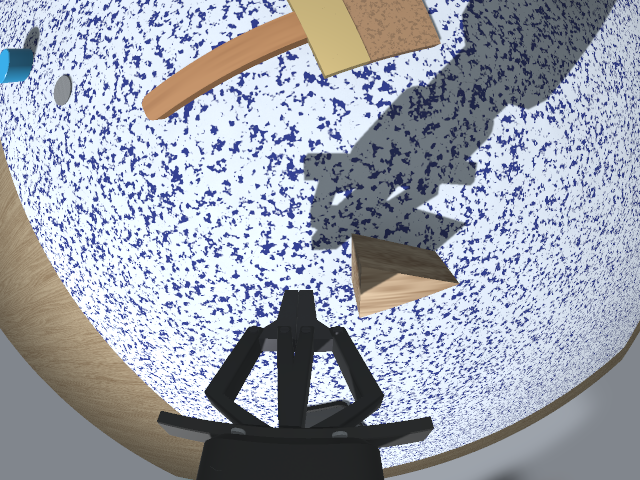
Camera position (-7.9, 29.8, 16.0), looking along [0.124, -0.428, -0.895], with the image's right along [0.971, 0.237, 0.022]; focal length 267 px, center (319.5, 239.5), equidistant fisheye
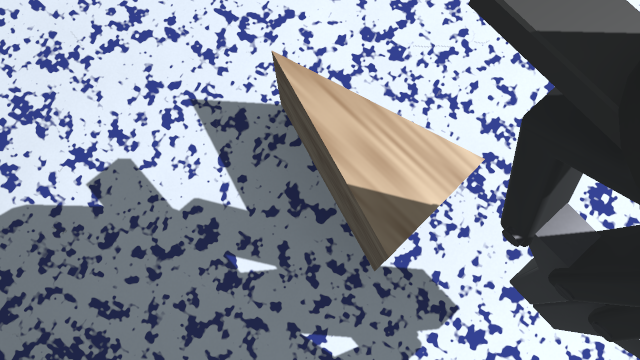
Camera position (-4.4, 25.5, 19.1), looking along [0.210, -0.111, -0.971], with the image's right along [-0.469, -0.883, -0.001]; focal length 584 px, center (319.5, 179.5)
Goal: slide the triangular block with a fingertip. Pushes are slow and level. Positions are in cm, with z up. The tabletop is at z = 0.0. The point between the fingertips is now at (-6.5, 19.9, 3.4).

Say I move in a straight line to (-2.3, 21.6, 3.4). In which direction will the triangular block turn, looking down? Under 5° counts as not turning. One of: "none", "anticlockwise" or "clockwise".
none

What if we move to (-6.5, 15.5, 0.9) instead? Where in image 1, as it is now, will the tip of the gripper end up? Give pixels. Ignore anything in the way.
(289, 318)

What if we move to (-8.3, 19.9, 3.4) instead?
(269, 290)

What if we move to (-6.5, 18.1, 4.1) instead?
(293, 324)

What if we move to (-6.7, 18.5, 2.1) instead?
(293, 299)
